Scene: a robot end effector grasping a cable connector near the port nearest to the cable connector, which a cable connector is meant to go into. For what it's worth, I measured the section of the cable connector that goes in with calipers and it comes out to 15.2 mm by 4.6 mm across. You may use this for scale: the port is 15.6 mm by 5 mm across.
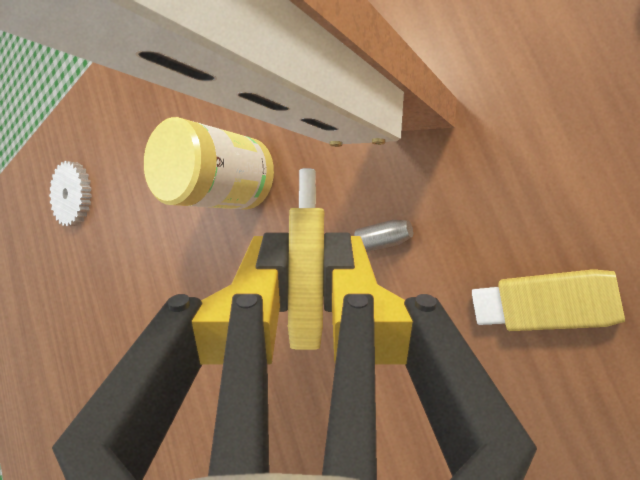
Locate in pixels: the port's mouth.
(319, 124)

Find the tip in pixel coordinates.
(308, 173)

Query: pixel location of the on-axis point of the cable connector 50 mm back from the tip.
(306, 340)

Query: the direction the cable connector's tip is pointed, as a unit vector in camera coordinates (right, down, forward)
[0.01, -1.00, 0.03]

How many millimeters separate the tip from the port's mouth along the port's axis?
13.8 mm

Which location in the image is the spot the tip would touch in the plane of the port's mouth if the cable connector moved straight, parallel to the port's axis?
(310, 126)

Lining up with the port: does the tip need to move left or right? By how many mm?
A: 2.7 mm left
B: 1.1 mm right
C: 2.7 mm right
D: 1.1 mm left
C

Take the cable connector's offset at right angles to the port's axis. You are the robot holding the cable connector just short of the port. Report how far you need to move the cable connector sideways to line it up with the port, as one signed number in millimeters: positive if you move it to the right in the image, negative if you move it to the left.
+2.7 mm

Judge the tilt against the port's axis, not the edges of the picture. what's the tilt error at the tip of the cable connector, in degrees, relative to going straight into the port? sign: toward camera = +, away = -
-5°

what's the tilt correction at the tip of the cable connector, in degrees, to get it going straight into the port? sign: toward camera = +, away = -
+5°

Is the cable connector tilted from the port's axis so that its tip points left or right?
left

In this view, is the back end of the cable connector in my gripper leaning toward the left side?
No

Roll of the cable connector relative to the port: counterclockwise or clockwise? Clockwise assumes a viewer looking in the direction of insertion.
clockwise

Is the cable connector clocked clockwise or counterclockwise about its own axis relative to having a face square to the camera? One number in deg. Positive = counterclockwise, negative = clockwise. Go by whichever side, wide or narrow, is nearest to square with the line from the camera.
2

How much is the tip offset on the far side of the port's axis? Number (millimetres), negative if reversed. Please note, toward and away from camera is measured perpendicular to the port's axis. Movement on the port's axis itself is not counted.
3.6

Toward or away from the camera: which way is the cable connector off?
Away from the camera
